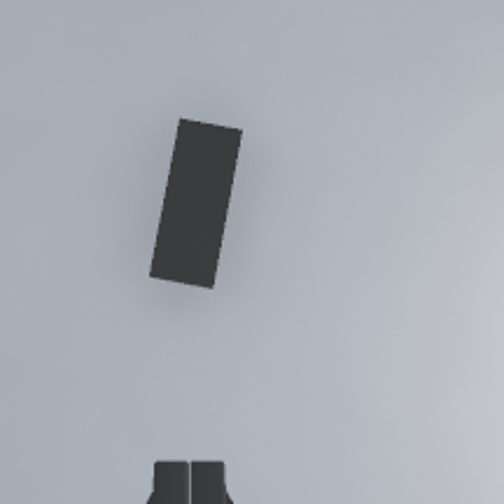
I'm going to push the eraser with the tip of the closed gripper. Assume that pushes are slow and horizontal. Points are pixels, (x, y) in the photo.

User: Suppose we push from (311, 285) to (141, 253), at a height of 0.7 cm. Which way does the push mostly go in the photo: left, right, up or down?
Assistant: left

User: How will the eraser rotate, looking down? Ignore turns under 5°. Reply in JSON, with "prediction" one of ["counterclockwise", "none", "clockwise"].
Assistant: {"prediction": "clockwise"}
